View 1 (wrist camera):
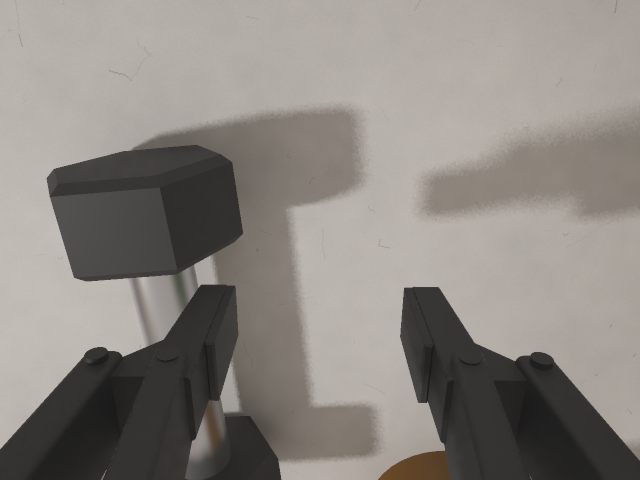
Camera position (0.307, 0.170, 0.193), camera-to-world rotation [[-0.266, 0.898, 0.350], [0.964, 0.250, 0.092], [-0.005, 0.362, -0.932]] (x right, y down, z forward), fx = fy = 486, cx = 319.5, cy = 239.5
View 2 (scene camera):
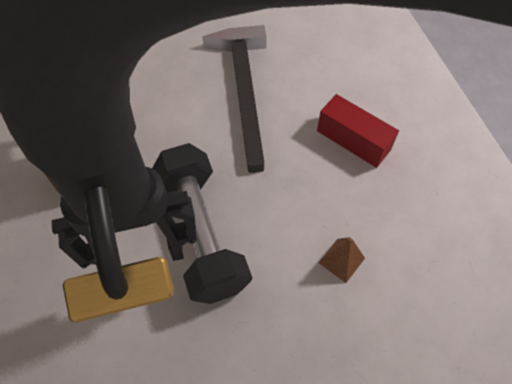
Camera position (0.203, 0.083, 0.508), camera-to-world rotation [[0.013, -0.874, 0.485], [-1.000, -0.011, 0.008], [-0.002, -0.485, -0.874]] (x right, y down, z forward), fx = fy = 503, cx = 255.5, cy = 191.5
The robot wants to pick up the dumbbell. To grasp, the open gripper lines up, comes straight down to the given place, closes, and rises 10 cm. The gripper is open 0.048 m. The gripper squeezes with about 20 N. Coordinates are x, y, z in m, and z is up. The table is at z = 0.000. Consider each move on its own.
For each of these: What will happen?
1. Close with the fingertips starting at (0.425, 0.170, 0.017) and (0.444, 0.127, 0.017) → It's held firmly, and lifts cleanly.
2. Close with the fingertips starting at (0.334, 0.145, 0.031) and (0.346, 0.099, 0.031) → The fingers miss it, and close on air.
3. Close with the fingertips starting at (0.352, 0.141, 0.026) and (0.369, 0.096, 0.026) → A finger hits the dumbbell on the way in.
